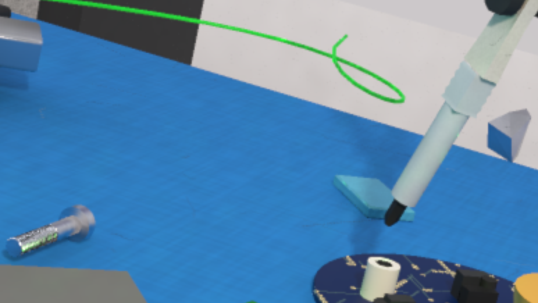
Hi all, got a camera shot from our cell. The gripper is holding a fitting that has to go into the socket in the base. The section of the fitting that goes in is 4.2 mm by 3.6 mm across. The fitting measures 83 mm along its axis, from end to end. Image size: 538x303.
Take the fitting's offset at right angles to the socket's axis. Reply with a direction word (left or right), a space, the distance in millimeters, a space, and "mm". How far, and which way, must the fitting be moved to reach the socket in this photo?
right 1.7 mm

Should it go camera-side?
Yes.

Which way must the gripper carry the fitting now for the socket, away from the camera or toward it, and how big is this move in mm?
Toward the camera, 6.2 mm.

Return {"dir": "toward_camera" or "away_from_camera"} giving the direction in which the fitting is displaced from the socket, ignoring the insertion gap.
{"dir": "away_from_camera"}

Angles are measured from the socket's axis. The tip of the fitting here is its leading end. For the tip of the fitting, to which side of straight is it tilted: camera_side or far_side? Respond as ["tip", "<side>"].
["tip", "far_side"]

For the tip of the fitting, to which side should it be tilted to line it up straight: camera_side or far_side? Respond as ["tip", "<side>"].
["tip", "camera_side"]

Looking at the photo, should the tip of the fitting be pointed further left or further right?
It should be pointed further right.
